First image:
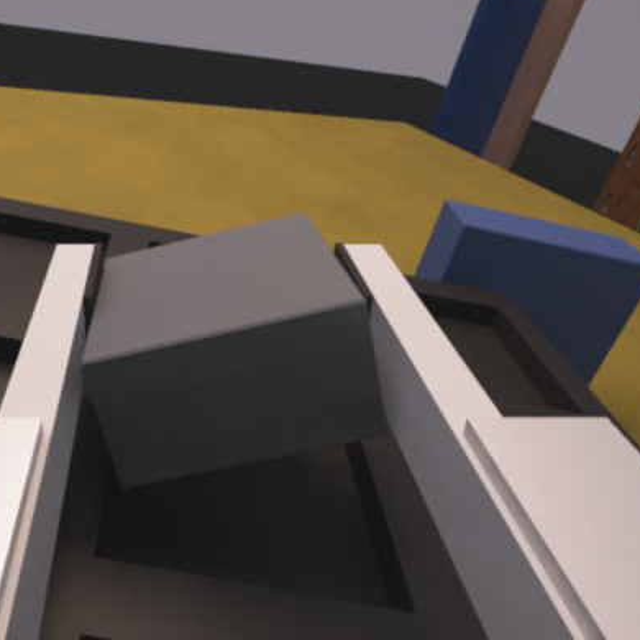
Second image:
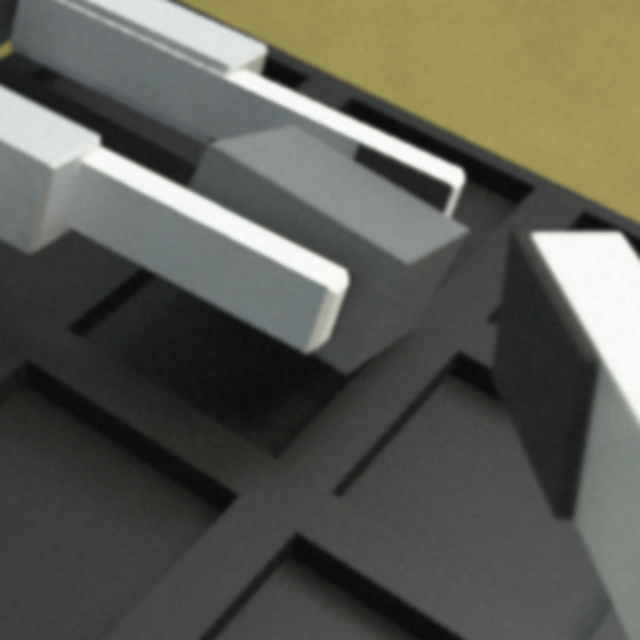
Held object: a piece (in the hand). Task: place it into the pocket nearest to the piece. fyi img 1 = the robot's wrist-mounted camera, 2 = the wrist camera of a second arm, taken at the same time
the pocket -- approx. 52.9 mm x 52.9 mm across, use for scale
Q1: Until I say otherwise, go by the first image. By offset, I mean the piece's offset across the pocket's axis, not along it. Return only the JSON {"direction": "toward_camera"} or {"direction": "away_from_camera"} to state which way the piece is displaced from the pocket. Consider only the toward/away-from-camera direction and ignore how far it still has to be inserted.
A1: {"direction": "away_from_camera"}
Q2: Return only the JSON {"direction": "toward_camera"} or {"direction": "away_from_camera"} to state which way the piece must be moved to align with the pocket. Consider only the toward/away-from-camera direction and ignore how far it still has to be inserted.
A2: {"direction": "toward_camera"}
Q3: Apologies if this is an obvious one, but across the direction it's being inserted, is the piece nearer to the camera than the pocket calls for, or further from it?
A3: further
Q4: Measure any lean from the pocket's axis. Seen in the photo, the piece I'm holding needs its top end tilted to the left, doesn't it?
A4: No
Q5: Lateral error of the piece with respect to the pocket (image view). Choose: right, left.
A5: Left
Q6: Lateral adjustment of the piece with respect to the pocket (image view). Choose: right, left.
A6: Right
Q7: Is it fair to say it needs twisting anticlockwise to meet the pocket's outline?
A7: No
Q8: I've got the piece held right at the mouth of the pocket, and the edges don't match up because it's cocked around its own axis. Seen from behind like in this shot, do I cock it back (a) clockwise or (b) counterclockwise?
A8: a
